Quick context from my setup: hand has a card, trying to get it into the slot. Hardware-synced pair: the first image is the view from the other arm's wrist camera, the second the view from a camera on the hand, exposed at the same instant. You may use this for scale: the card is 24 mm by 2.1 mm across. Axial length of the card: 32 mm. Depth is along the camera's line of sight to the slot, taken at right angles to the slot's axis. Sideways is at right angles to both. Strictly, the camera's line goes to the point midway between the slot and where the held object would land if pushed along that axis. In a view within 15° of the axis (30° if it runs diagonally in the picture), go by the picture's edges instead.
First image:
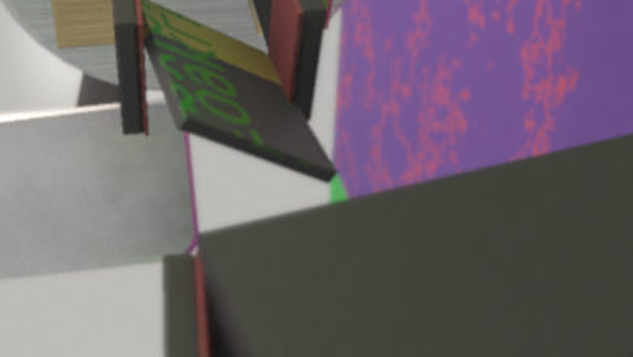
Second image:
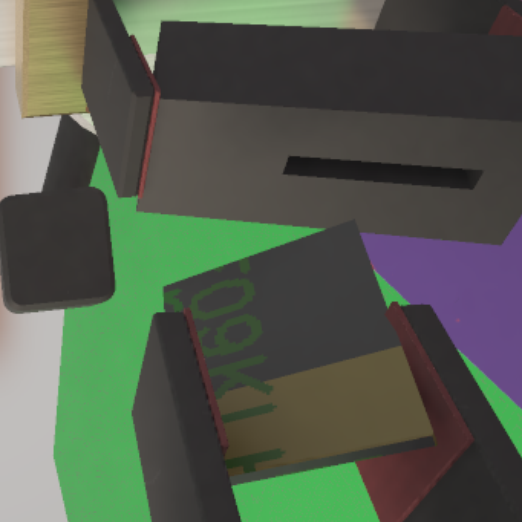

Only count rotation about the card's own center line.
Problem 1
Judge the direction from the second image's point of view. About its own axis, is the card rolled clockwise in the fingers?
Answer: No
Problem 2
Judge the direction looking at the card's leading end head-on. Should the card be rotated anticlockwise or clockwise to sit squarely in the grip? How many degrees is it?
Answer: 32° anticlockwise
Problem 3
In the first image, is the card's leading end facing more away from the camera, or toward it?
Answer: Toward
